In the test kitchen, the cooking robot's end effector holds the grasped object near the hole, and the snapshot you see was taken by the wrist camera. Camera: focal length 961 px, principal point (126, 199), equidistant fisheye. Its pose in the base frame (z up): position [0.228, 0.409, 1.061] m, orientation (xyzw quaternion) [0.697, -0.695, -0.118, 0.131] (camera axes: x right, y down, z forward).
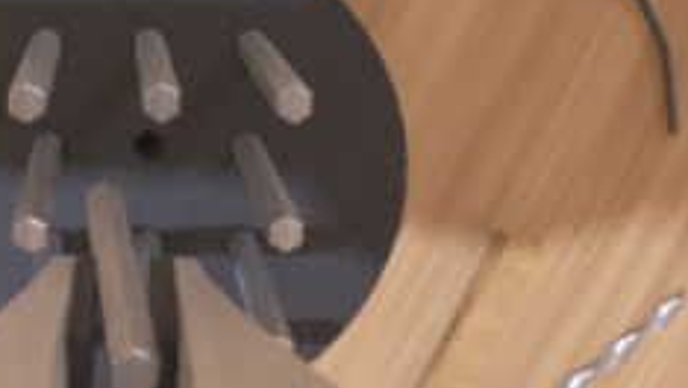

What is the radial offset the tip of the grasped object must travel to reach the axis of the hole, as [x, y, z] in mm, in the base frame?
[-3.6, -6.8, 0.0]

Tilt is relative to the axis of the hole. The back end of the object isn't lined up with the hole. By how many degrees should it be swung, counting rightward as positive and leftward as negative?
-4°

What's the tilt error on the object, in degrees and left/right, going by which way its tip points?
4° left

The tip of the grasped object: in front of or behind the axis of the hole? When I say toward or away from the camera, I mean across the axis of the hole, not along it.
in front

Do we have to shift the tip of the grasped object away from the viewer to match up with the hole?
yes

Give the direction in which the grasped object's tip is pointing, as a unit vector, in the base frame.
[0.00, 0.07, -1.00]

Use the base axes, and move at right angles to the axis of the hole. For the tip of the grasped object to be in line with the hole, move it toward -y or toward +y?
-y

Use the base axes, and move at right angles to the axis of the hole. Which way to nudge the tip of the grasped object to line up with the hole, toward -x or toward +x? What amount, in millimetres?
-x, 3.6 mm

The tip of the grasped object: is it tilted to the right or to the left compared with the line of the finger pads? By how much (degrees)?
left, 5°

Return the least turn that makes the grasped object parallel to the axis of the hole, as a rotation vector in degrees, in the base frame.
[-4, 0, 0]

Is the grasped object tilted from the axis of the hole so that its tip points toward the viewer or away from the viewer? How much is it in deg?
0°

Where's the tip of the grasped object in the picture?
(103, 199)

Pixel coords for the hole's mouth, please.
(147, 146)

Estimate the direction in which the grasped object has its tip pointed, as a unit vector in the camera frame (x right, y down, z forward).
[-0.08, -0.35, 0.93]

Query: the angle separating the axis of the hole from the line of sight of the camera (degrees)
17°

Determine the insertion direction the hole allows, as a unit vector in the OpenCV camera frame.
[-0.02, -0.35, 0.94]

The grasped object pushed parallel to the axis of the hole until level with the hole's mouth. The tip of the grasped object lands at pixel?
(104, 124)

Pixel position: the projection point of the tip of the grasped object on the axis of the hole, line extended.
(158, 226)

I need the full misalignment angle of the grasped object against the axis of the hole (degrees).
4°
